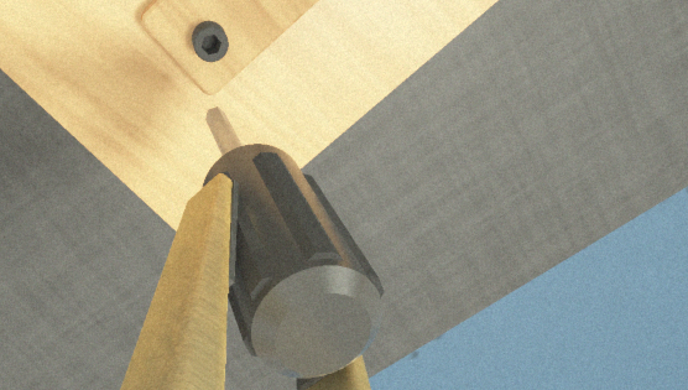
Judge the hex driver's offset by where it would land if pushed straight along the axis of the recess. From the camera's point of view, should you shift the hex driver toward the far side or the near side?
The near side

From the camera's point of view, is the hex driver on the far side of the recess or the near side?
The far side

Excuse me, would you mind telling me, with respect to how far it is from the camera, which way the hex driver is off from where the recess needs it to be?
Too far from the camera

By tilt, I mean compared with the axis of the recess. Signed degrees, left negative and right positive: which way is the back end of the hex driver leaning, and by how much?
+4°

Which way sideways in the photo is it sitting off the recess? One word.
left

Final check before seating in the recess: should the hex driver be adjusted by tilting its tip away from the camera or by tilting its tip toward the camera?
It should be adjusted by tilting its tip 4° away from the camera.

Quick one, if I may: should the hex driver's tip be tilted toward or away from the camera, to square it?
Away

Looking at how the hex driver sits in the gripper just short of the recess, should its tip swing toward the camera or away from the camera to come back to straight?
Its tip should swing 4° away from the camera.
